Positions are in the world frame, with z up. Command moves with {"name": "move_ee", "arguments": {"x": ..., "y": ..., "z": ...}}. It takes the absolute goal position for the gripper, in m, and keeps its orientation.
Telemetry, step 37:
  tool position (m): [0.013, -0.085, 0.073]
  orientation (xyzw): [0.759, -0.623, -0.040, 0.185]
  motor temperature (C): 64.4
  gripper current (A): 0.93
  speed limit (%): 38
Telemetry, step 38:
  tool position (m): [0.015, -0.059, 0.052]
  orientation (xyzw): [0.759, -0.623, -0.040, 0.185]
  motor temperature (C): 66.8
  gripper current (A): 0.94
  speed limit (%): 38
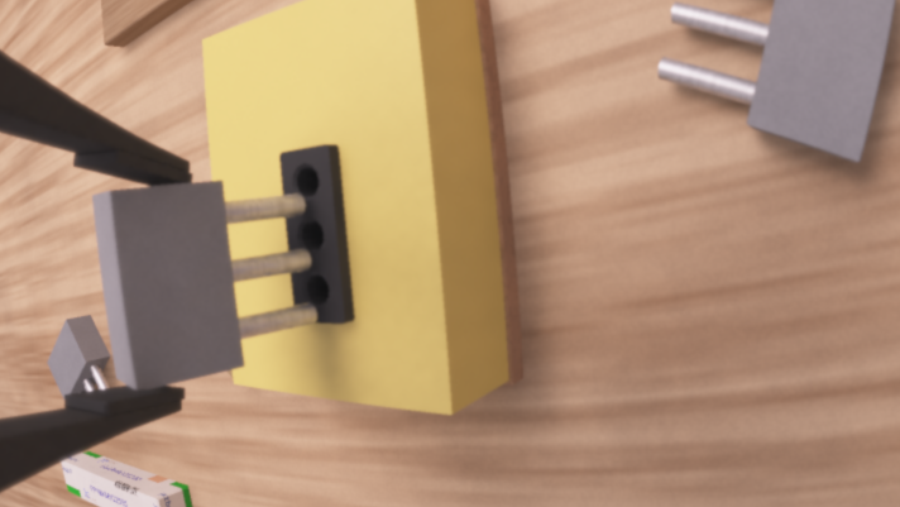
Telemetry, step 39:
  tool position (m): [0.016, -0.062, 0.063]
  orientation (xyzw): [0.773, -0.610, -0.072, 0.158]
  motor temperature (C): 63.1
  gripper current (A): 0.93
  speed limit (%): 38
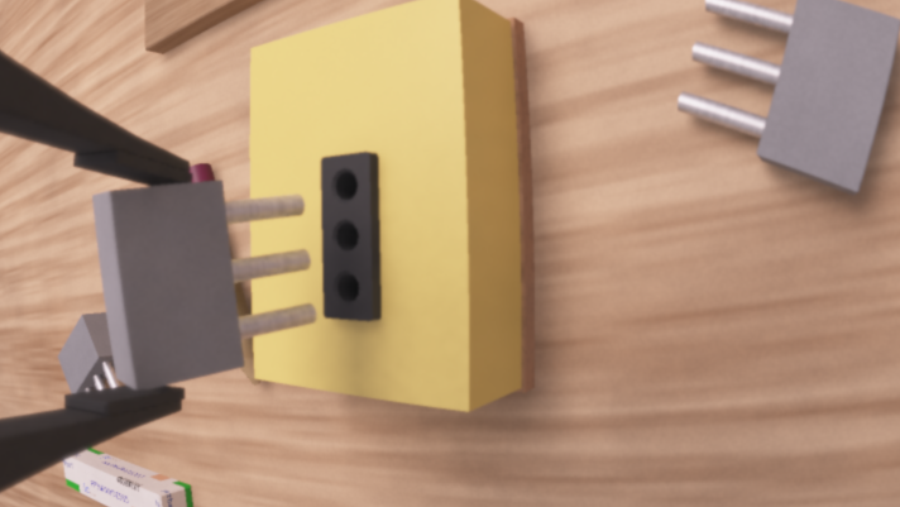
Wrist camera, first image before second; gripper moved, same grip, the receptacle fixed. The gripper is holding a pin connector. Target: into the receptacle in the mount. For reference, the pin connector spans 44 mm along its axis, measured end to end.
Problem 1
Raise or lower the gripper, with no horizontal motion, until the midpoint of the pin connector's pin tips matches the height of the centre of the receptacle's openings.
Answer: {"name": "move_ee", "arguments": {"x": 0.016, "y": -0.062, "z": 0.049}}
